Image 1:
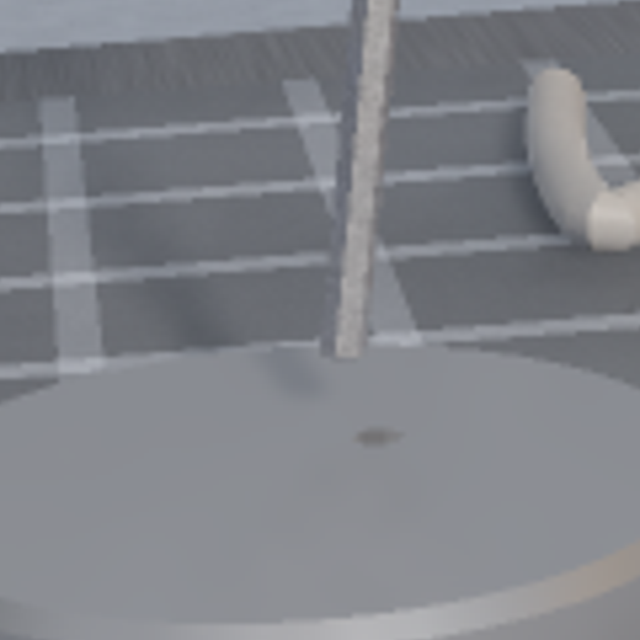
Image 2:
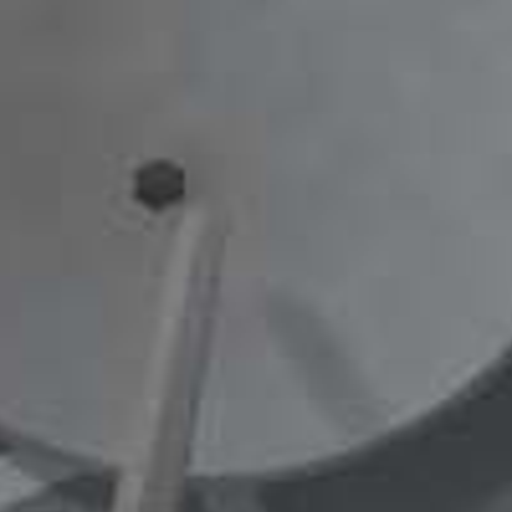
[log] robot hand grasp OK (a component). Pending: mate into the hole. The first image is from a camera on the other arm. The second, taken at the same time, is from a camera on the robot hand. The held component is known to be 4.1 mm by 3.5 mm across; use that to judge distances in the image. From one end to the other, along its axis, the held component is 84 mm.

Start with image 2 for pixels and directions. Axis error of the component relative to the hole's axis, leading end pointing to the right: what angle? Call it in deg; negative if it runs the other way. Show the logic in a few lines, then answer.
Leading end at (205, 222)
50 mm back along its center line: (150, 491)
If it were straight, that would be at (250, 410)
The difference has a component of 100.3 px to the left
At about 17.06 px/mm, that's 100.3 / 17.06 = 5.9 mm
Its rear end leans asin(5.9 / 50) = 7° that way, so its leading end points to the right
So: 7

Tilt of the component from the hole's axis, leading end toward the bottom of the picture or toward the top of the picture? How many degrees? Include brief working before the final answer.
Leading end at (205, 222)
50 mm back along its center line: (150, 491)
If it were straight, that would be at (250, 410)
The difference has a component of 82.2 px toward the bottom of the picture
At about 16.14 px/mm, that's 82.2 / 16.14 = 5.1 mm
Its rear end leans asin(5.1 / 50) = 6° that way, so its leading end points toward the top of the picture
So: 6° up

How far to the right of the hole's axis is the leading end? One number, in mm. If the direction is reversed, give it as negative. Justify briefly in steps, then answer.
Leading end at (205, 222), hole at (160, 185)
Gap along the axis ≈ 6.7 mm
Pushed straight in, it lands at (201, 205)
Its miss has a component of 41.2 px to the right
Scale that way ≈ 11.97 px/mm
Offset = 41.2 / 11.97 = 3.4 mm
So: 3.4

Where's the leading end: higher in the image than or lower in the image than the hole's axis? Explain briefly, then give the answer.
Leading end at (205, 222), hole at (160, 185)
Gap along the axis ≈ 6.7 mm
Pushed straight in, it lands at (201, 205)
Its miss has a component of 20.7 px toward the bottom of the picture
Scale that way ≈ 11.73 px/mm
Offset = 20.7 / 11.73 = 1.8 mm
So: lower
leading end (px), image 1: (342, 355)
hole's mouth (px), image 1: (377, 437)
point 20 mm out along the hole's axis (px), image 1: (365, 211)
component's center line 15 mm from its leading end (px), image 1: (358, 183)
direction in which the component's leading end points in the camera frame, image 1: [-0.09, 0.93, 0.36]
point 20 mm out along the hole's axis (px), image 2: (168, 239)
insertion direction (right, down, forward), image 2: [-0.08, -0.20, 0.98]
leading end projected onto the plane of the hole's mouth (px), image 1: (346, 428)

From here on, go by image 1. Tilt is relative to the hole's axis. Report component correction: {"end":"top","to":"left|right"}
{"end":"top","to":"left"}

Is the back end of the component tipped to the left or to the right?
right

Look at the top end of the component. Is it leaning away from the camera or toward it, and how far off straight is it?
Away from the camera, 3 degrees

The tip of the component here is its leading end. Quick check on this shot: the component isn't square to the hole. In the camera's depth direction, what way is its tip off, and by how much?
Toward the camera, 3°
